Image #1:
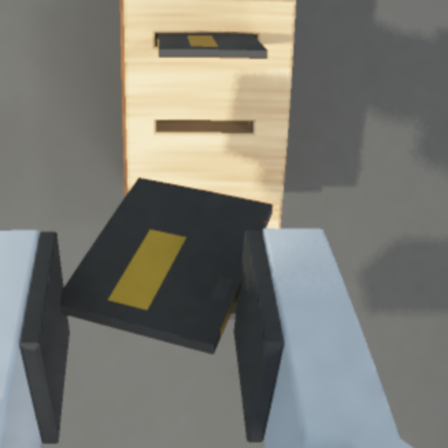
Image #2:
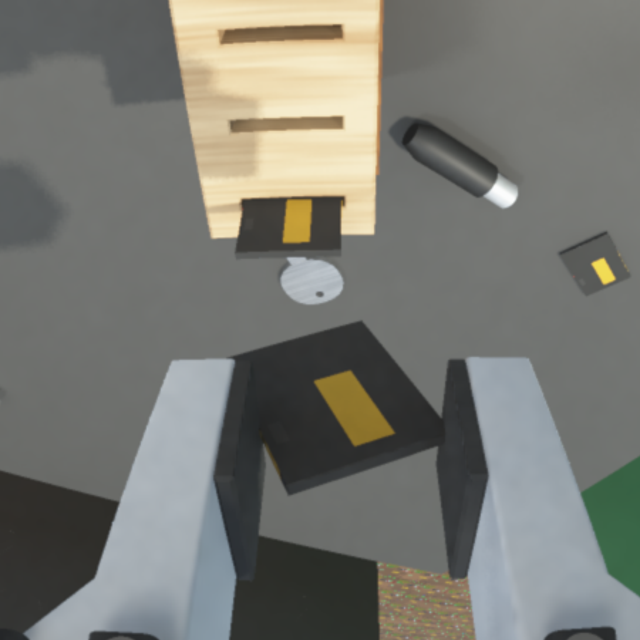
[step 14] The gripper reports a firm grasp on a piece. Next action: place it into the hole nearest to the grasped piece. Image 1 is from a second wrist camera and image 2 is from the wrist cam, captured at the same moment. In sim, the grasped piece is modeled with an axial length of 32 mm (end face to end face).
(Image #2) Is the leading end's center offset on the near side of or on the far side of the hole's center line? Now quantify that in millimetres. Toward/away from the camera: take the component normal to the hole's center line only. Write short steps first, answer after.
Image #2: leading end at (295, 342), hole at (286, 125)
Image #1: leading end at (204, 194), hole at (204, 126)
Let g be the gap along the axis, d the offset away from image #2's camera, and s the offset to the right in image #2
s ≈ 5.5 mm
In image #2 it looks 35.5 mm out along the axis: 0.52 g + 0.86 d - 0.03 s = 35.5
In image #1 it looks 11.0 mm out along the axis: 0.29 g - 0.88 d - 0.38 s = 11.0
Solving: g = 60.3 mm, d = 5.0 mm
=> 5.0 mm to the far side

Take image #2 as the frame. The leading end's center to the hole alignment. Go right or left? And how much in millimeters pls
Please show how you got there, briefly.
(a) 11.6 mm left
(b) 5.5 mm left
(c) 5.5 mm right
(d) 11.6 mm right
Leading end at (295, 342), hole at (286, 125)
Gap along the axis ≈ 60.4 mm
Pushed straight in, it lands at (308, 145)
Its miss has a component of 24.5 px right
Scale that way ≈ 4.44 px/mm
Offset = 24.5 / 4.44 = 5.5 mm
=> b

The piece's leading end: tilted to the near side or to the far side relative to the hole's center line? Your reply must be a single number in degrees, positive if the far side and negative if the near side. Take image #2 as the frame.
+19

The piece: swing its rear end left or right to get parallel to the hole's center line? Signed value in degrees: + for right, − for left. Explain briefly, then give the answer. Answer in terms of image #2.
Leading end at (295, 342)
30 mm back along its center line: (366, 454)
If it were straight, that would be at (287, 502)
The difference has a component of 72.5 px right
At about 7.17 px/mm, that's 72.5 / 7.17 = 10.1 mm
Its rear end leans asin(10.1 / 30) = 20° that way, so its leading end points left
=> -20
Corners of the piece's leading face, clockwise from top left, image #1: (139, 176), (273, 203), (272, 213), (139, 186)
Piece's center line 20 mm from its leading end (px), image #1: (162, 271)
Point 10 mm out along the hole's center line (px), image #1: (207, 138)
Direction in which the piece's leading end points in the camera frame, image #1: [0.36, -0.70, 0.62]
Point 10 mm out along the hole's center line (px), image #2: (283, 148)
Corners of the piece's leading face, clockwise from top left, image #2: (225, 357), (361, 319), (361, 329), (227, 367)
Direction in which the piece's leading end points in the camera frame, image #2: [-0.39, -0.61, 0.69]
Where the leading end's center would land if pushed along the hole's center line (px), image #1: (186, 104)

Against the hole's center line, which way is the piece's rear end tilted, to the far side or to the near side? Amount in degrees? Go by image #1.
10° to the far side

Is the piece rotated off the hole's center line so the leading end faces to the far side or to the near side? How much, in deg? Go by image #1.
10° to the near side
